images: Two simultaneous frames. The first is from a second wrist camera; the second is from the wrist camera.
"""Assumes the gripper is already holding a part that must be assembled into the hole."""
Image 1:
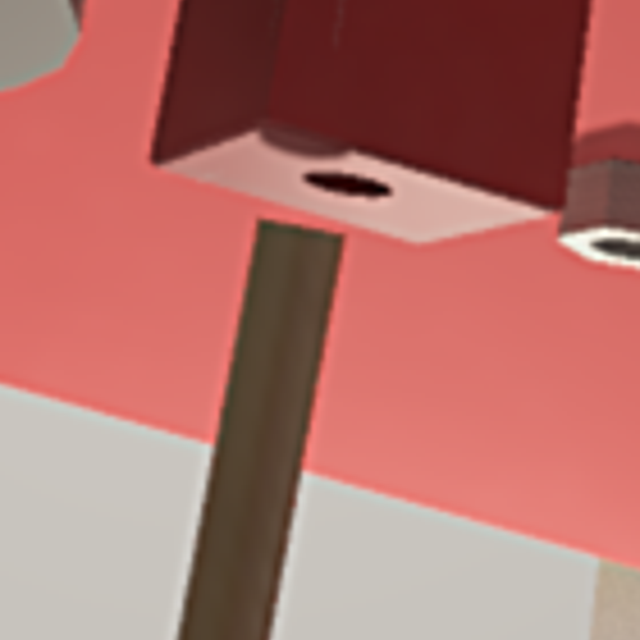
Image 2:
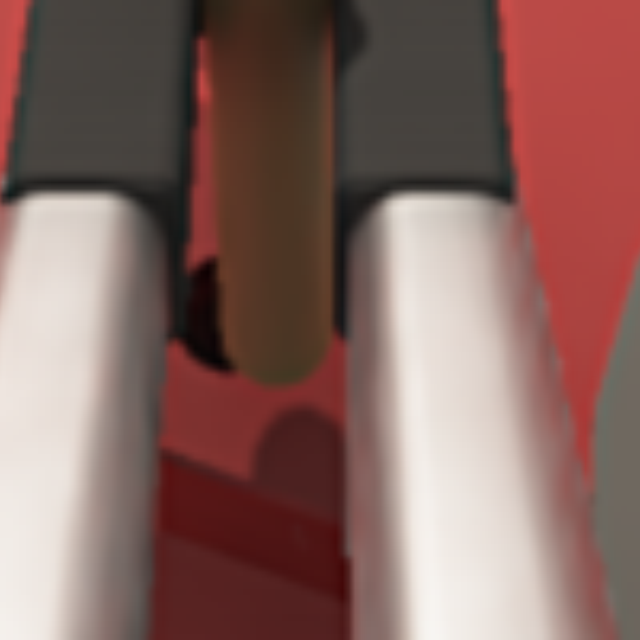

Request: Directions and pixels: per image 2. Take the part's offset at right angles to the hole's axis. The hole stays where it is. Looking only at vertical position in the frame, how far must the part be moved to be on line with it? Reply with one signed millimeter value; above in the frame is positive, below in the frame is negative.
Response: +2.0 mm
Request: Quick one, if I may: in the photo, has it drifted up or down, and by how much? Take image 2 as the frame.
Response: Down, 2.0 mm
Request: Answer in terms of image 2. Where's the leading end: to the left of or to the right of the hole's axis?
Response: right
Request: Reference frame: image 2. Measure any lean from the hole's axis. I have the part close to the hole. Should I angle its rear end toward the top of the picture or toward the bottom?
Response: Bottom
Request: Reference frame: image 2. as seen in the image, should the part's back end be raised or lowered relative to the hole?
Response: it should be lowered.
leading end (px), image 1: (301, 226)
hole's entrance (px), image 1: (347, 184)
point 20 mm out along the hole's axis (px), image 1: (308, 424)
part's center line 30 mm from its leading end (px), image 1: (231, 598)
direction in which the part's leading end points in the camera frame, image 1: [0.19, -0.98, 0.11]
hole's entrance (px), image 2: (229, 312)
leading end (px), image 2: (277, 329)
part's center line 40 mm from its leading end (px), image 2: (268, 47)
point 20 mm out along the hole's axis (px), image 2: (221, 246)
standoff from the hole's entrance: 4.7 mm
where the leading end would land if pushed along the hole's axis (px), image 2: (278, 343)
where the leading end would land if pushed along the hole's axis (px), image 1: (311, 171)
